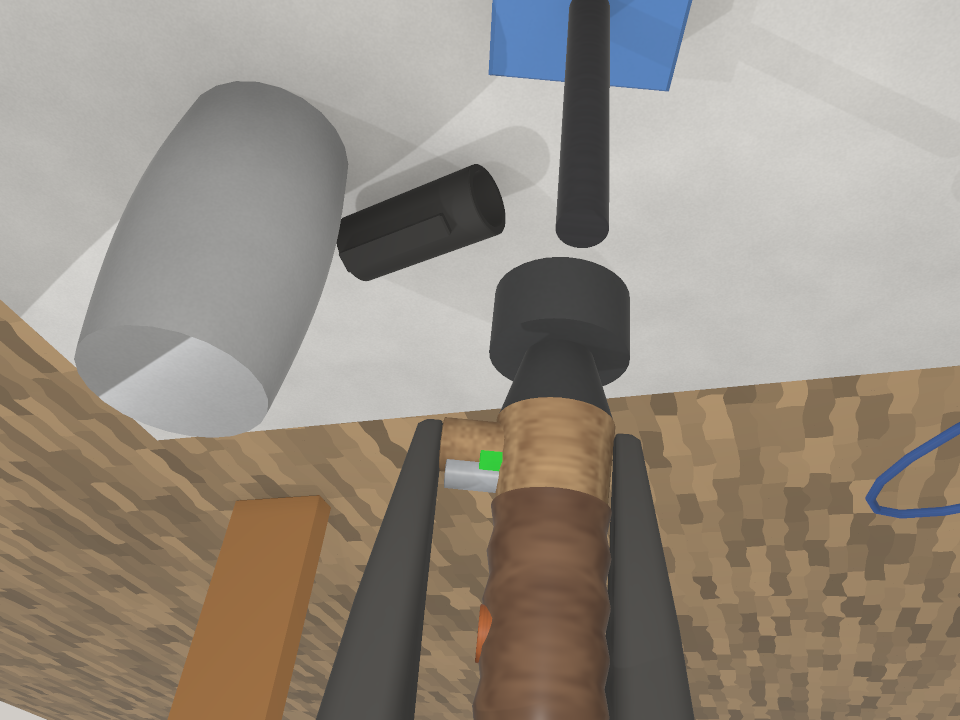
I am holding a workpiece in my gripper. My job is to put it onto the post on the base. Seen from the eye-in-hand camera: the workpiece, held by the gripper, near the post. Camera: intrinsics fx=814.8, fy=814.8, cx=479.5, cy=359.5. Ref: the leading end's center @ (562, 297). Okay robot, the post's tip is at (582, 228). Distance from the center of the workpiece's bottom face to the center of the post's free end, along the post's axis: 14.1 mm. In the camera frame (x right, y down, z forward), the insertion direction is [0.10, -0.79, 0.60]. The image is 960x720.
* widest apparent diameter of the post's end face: 54 px
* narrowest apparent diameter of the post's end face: 39 px
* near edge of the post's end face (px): (583, 208)
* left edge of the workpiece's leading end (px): (495, 295)
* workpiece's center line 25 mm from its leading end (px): (553, 452)
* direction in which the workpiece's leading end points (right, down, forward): [0.09, -0.85, 0.52]
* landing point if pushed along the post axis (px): (565, 231)
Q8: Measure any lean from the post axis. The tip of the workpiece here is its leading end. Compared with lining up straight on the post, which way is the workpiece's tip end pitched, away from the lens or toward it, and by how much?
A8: Toward the lens, 6.0°
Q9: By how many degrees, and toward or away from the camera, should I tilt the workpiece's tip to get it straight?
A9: 6.0 degrees, away from the camera.
